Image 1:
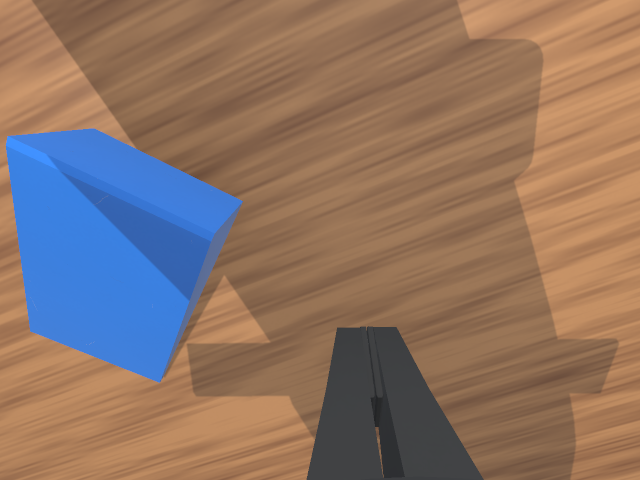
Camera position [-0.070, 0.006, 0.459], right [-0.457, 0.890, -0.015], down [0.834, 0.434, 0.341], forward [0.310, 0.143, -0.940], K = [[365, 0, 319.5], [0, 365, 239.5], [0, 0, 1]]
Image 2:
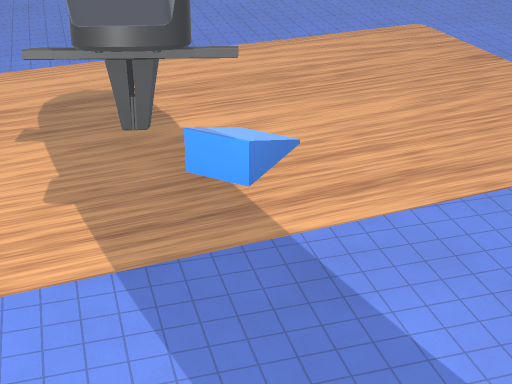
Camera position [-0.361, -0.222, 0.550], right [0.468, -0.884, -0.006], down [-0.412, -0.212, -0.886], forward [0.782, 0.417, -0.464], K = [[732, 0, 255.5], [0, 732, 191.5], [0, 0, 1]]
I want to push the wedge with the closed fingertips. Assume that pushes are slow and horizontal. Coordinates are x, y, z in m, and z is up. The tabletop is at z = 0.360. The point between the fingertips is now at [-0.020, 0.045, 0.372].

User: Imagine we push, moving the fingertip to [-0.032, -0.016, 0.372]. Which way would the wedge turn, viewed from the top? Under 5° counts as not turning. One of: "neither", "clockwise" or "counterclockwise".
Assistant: counterclockwise

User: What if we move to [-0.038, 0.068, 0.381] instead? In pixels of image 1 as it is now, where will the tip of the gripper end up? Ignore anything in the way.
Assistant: [484, 345]

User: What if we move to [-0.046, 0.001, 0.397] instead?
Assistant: [235, 222]

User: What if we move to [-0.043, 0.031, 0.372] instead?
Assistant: [360, 253]
